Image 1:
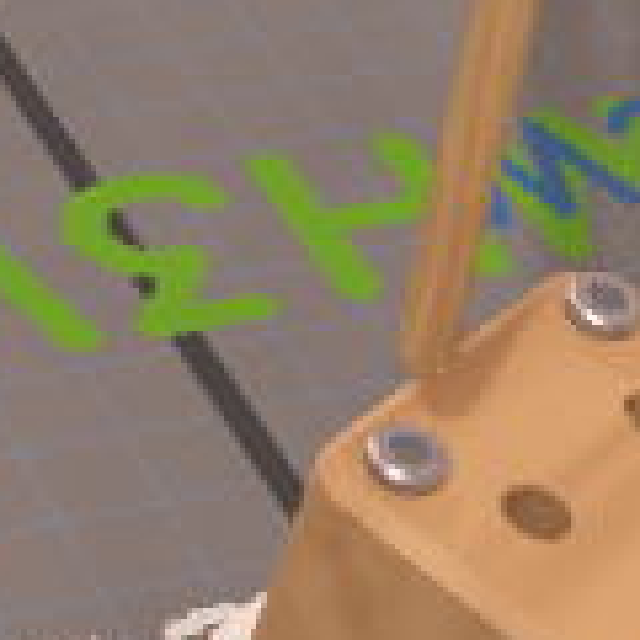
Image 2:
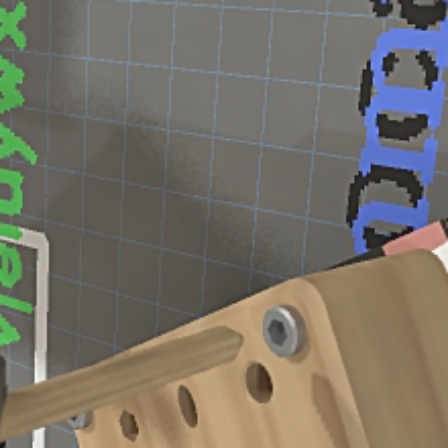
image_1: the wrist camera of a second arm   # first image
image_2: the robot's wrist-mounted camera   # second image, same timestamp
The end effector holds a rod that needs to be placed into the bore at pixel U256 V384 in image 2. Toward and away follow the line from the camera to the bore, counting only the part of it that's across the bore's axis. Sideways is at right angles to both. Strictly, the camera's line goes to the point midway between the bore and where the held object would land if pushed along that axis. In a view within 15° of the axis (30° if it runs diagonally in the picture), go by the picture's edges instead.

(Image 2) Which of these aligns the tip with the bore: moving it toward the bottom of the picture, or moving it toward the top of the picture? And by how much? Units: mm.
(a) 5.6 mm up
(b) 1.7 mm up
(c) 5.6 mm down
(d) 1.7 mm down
c

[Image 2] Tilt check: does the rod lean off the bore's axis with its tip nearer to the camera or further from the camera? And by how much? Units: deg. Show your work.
If it were straight, the rod would be seen about 52° from end-on
It's seen about 43° from end-on
Its tail end leans 52 - 43 = 9° nearer to the camera, so its tip points further from the camera
Final answer: further, 9°

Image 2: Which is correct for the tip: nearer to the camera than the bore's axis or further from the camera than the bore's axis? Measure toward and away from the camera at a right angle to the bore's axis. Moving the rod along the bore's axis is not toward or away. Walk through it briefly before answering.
Image 2: tip at (239, 339), bore at (256, 384)
Image 1: tip at (419, 375), bore at (539, 509)
Let g be the gap along the axis, d the offset away from image 2's camera, and s the offset downward in image 2
s ≈ -5.6 mm
In image 2 it looks 0.4 mm out along the axis: 0.78 g + 0.62 d + 0.01 s = 0.4
In image 1 it looks -11.2 mm across the axis (right is positive): 0.94 d + 0.35 s = -11.2
Solving: g = 8.4 mm, d = -9.8 mm
Final answer: nearer

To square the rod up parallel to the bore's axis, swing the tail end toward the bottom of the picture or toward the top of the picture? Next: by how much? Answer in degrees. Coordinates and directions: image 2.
up, 2°
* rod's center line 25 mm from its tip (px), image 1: (489, 72)
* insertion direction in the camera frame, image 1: [-0.20, 0.75, 0.63]
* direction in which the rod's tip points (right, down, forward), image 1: [-0.12, 0.84, 0.53]
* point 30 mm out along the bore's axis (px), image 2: (48, 446)
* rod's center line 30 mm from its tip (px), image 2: (34, 407)
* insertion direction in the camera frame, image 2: [0.80, -0.25, 0.55]
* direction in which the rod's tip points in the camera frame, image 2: [0.70, -0.26, 0.67]
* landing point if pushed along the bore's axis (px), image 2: (295, 324)
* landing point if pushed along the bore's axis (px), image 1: (386, 458)
